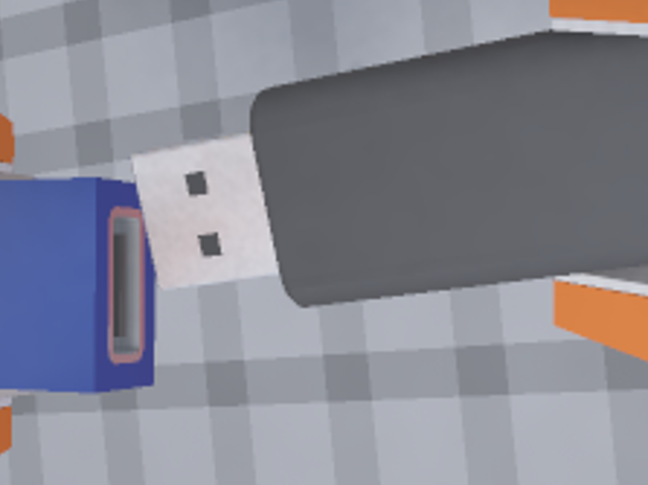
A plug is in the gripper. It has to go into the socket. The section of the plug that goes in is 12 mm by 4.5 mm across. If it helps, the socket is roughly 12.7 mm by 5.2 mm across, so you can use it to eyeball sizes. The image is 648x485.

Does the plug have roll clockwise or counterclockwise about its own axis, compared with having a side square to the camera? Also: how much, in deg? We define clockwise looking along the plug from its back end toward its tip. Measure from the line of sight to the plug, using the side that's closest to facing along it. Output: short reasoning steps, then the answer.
Across its tip, its midline runs from (138, 151) to (168, 285)
Square to the camera, that would run from (142, 150) to (165, 287)
So it's rolled about 7° counterclockwise
Answer: 7° counterclockwise
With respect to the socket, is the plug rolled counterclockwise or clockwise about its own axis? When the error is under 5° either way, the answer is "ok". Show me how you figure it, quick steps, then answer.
Across its tip, its midline runs from (138, 151) to (168, 285)
Matched to the socket, that would run from (146, 151) to (161, 287)
So it's rolled about 14° counterclockwise
Answer: Counterclockwise
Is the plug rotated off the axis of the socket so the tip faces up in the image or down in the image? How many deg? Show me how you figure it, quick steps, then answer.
Tip at (153, 219)
30 mm back along its center line: (500, 162)
If it were straight, that would be at (503, 211)
The difference has a component of 50.0 px up in the image
At about 13.07 px/mm, that's 50.0 / 13.07 = 3.8 mm
Its back end leans asin(3.8 / 30) = 7° that way, so its tip points down in the image
Answer: 7° down
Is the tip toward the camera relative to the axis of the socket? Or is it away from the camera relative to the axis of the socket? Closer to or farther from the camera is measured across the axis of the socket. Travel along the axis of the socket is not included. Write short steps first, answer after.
Tip at (153, 219), socket at (126, 285)
Gap along the axis ≈ 5.9 mm
Pushed straight in, it lands at (95, 220)
Its miss has a component of 30.7 px toward the camera
Scale that way ≈ 5.29 px/mm
Offset = 30.7 / 5.29 = 5.8 mm
Answer: Toward
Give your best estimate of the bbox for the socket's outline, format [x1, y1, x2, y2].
[112, 215, 139, 355]
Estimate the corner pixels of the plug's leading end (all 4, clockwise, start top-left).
(127, 155), (149, 147), (178, 279), (158, 291)
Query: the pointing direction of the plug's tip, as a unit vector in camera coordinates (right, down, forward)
[-0.88, 0.13, 0.46]
